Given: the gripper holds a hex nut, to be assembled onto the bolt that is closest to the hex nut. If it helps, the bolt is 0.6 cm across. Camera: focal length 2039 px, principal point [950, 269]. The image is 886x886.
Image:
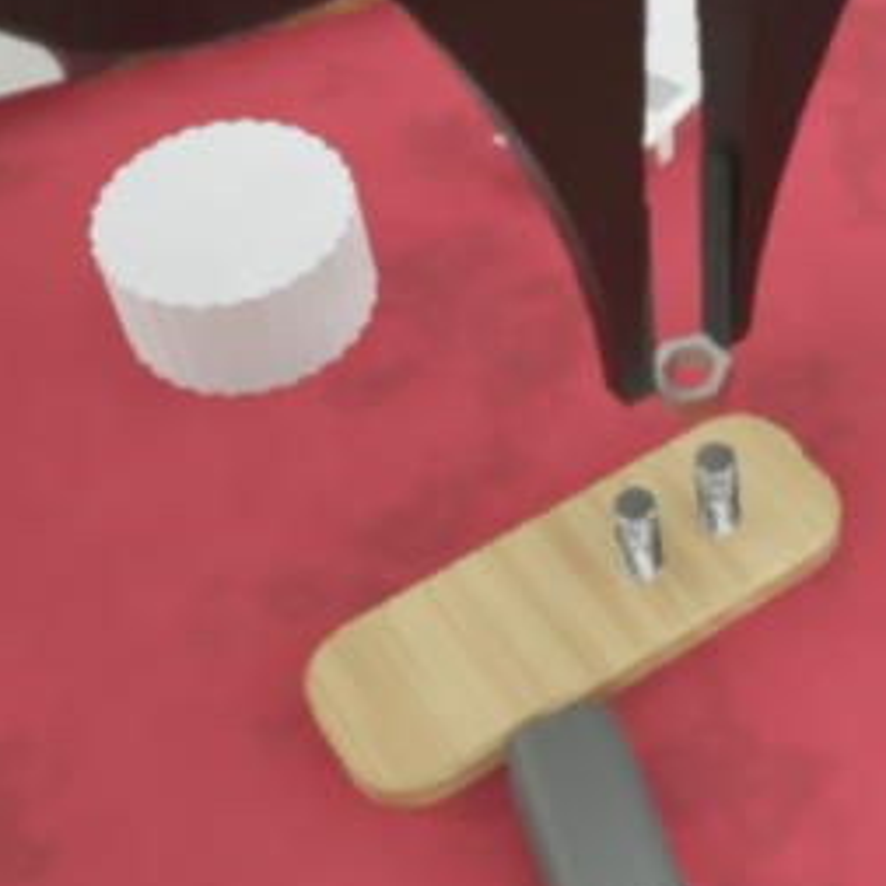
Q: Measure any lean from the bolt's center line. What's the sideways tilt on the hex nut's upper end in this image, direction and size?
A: Left, 7°
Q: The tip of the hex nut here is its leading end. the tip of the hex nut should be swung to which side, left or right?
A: left
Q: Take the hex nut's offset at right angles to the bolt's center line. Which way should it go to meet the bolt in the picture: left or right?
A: Right
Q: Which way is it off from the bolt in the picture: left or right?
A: Left
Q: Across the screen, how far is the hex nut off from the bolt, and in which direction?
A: 1.9 mm to the left
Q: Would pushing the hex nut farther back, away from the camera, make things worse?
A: Yes
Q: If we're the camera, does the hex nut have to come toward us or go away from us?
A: toward us
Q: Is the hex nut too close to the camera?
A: No.
